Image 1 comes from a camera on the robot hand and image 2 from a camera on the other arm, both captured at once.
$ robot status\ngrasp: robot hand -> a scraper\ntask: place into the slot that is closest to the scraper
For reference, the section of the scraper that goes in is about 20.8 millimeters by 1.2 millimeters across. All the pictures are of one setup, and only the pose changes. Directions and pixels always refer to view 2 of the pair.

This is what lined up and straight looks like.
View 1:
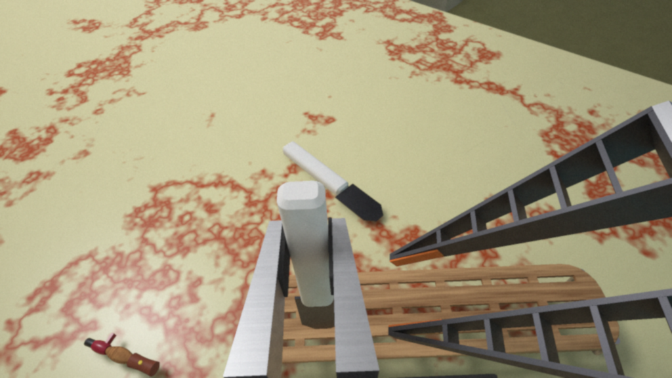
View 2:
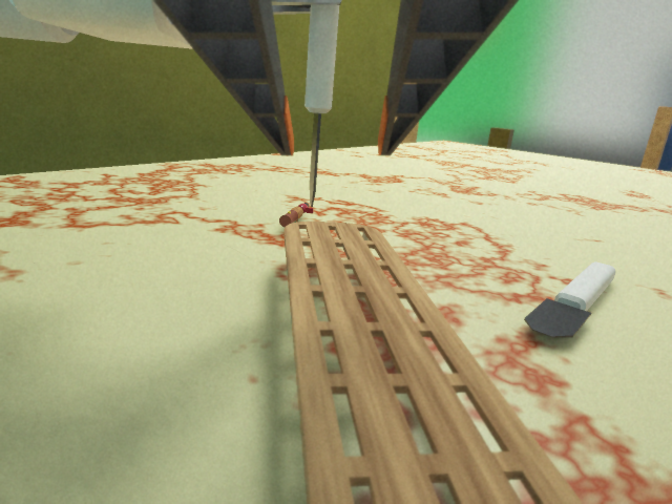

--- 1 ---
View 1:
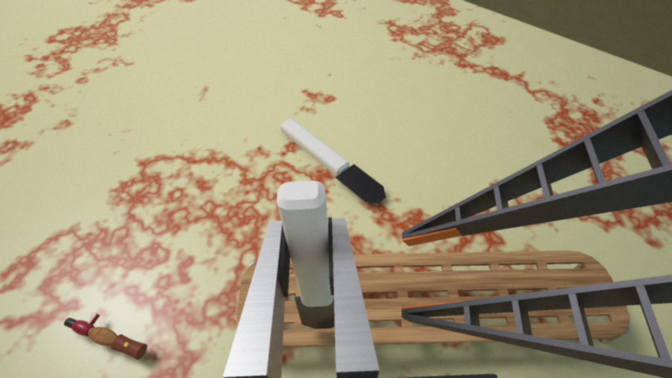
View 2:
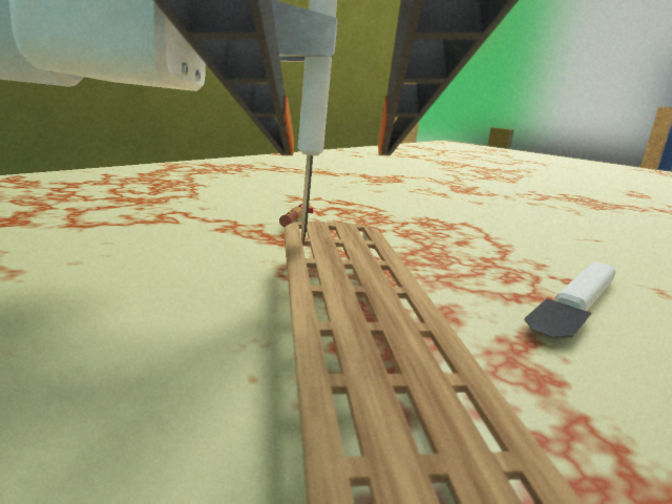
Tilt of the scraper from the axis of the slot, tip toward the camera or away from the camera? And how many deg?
Toward, 3 deg
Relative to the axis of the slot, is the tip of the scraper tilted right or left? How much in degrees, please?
Left, 1 deg
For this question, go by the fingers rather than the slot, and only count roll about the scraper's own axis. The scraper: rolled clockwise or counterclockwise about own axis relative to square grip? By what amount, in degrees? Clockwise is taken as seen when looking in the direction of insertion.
0 deg
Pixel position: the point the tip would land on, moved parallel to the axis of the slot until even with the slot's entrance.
(302, 247)
